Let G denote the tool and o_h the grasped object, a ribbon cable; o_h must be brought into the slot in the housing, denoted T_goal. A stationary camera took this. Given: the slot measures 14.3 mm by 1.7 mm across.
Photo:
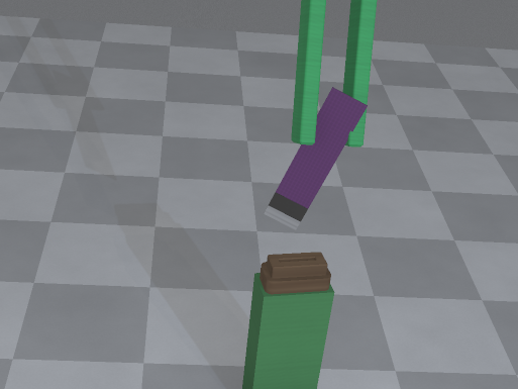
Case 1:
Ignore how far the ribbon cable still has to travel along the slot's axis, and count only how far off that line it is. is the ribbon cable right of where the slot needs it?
no
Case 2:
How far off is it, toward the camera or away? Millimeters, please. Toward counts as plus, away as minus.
-4.1 mm
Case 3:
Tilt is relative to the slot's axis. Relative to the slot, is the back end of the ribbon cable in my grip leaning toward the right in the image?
Yes
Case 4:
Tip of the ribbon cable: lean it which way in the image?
Right
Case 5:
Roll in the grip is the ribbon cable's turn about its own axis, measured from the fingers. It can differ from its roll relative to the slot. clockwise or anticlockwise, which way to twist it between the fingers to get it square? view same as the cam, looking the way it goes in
anticlockwise
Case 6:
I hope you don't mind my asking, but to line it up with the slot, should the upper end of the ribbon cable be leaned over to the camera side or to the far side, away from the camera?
Camera side
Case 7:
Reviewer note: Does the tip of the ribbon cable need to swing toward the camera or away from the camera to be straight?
The tip needs to swing 4° away from the camera.
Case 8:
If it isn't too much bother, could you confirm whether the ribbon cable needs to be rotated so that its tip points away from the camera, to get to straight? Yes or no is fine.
Yes
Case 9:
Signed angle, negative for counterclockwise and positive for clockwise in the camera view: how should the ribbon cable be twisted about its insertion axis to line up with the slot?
-23°
